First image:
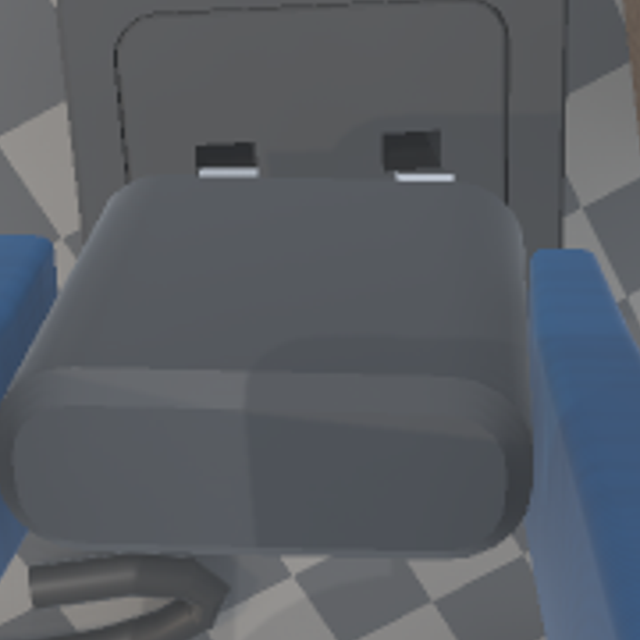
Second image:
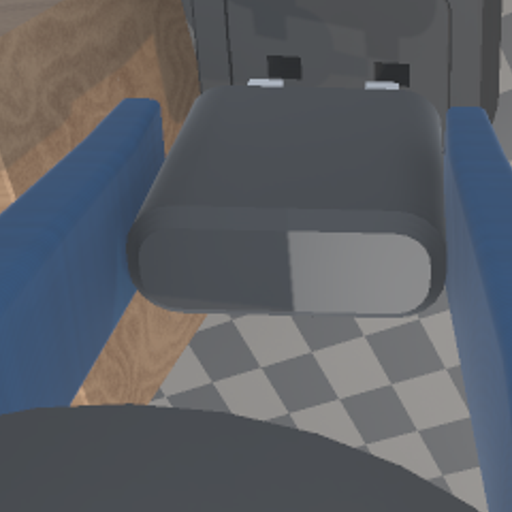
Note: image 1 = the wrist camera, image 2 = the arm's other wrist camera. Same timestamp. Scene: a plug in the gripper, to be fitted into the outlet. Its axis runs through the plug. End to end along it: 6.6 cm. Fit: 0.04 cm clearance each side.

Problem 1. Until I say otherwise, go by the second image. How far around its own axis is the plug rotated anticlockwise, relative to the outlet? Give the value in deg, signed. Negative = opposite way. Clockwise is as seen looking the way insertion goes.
-1.6

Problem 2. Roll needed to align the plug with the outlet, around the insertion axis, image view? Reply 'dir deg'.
ccw 1.6
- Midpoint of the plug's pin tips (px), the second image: [324, 89]
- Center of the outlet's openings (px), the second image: [337, 70]
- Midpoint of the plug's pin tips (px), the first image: [327, 186]
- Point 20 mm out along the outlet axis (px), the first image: [338, 220]
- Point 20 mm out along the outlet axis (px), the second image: [309, 108]
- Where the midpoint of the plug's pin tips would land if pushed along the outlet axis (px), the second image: [338, 71]
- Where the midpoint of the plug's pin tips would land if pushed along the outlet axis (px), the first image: [318, 156]
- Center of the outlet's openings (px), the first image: [320, 157]

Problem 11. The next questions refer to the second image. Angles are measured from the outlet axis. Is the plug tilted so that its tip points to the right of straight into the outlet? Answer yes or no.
no
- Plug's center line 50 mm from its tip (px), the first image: [281, 389]
